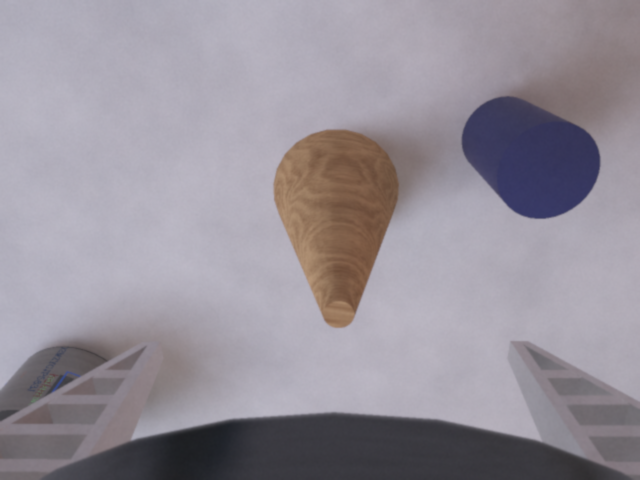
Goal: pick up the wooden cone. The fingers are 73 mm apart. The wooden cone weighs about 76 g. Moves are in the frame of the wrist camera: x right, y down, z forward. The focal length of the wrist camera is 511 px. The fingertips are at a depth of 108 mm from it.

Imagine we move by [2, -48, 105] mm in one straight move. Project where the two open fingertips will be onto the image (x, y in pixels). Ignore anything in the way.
[245, 181] and [420, 180]

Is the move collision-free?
No.

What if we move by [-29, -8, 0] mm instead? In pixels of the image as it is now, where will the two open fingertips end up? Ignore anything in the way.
[24, 310] and [368, 309]

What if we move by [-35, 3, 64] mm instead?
[116, 319] and [332, 318]

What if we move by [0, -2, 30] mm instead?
[196, 318] and [467, 317]
